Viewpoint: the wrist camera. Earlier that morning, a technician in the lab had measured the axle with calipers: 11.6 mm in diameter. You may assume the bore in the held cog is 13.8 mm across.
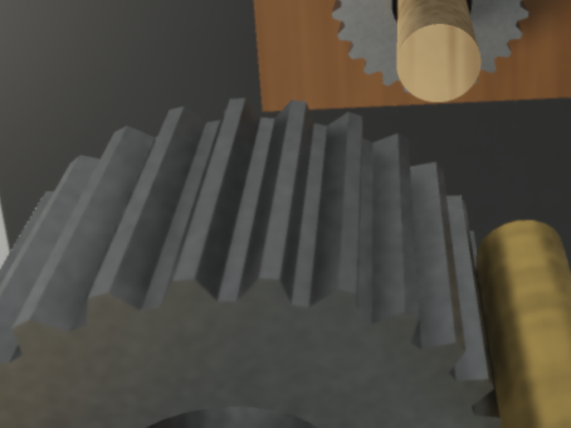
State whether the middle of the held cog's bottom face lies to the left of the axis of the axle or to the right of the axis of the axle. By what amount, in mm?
16 mm left
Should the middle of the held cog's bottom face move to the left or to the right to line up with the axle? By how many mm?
16 mm right
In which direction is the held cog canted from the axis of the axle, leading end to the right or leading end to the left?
left
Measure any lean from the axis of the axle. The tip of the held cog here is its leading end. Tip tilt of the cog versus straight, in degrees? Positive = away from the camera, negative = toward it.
-9.8°
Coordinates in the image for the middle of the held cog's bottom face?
(262,274)
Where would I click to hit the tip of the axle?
(439,63)
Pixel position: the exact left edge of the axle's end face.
(396,61)
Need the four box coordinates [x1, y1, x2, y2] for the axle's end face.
[396, 24, 480, 102]
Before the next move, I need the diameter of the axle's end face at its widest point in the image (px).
85
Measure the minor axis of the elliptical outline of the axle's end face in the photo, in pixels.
77
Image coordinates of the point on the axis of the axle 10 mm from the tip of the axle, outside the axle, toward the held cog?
(443,97)
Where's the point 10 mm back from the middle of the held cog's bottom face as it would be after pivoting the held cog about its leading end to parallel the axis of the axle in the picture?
(231,384)
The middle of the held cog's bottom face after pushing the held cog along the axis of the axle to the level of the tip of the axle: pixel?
(320,66)
